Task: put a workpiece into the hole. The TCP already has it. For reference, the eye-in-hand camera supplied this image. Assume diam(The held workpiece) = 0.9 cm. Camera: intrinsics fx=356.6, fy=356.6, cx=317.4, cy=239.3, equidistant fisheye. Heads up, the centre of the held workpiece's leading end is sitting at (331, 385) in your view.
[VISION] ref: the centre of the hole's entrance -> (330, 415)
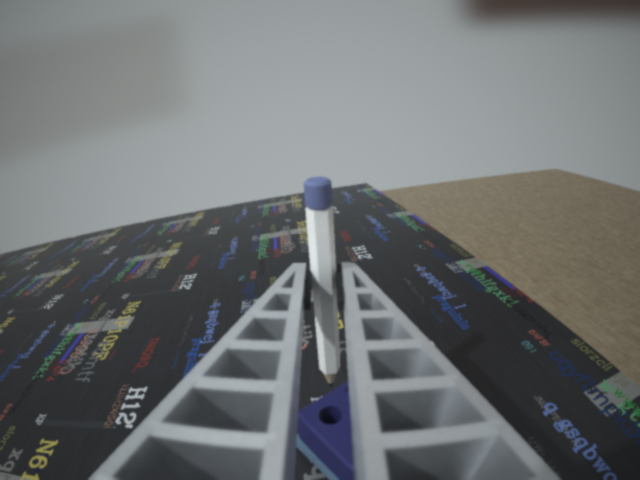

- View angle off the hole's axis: 37 deg
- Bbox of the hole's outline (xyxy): [318, 406, 342, 424]
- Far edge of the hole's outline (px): (329, 406)
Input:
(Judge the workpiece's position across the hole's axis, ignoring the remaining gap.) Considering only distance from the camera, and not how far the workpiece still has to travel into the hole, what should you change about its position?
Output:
Move it closer to the camera
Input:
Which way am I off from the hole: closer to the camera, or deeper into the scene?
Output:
Deeper into the scene.
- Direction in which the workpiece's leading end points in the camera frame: [0.07, 0.91, 0.41]
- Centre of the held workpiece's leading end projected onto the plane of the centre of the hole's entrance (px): (331, 398)
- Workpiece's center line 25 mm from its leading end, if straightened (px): (328, 345)
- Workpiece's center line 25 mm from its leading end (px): (328, 345)
